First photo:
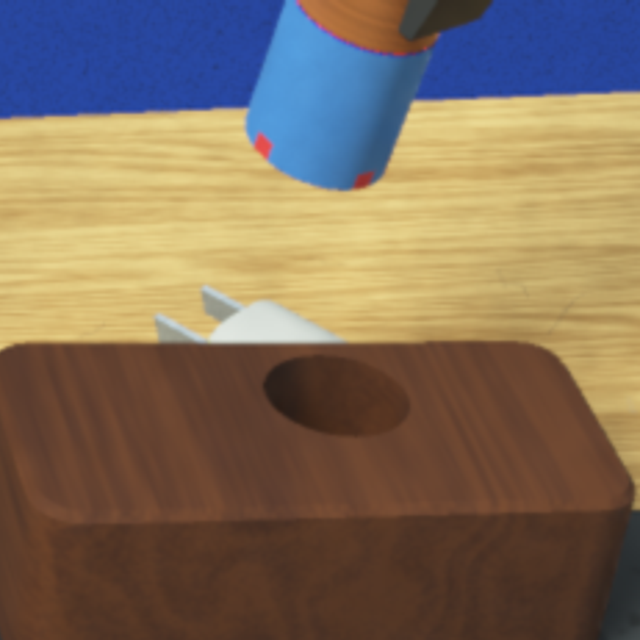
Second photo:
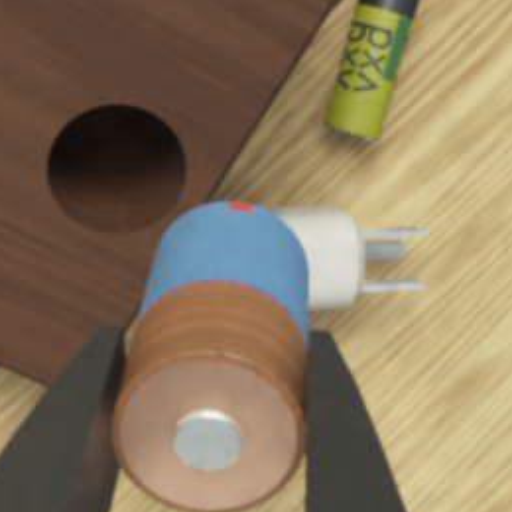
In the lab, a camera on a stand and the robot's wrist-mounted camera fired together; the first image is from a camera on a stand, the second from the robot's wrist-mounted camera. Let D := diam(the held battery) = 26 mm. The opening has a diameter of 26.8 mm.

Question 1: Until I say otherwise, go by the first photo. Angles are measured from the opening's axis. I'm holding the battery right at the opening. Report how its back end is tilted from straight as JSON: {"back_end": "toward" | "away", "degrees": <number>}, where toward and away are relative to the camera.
{"back_end": "toward", "degrees": 6}
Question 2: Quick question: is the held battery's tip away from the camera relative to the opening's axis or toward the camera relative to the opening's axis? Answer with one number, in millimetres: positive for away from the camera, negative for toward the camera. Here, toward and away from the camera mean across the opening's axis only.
12
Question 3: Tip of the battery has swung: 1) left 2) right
1
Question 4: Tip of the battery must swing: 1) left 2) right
2
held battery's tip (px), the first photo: (315, 144)
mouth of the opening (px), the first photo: (337, 395)
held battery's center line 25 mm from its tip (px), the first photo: (358, 27)
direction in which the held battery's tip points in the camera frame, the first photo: [-0.37, 0.66, 0.66]
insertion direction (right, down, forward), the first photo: [-0.21, 0.77, 0.61]
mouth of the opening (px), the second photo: (117, 170)
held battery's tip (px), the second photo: (231, 271)
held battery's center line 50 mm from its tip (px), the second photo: (208, 437)
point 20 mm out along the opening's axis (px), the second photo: (123, 210)
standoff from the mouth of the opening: 42 mm
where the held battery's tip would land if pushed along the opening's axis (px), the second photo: (202, 181)
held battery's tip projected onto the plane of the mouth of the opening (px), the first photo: (282, 348)
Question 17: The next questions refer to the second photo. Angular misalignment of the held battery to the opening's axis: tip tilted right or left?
right
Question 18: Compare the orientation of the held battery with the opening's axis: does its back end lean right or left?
left
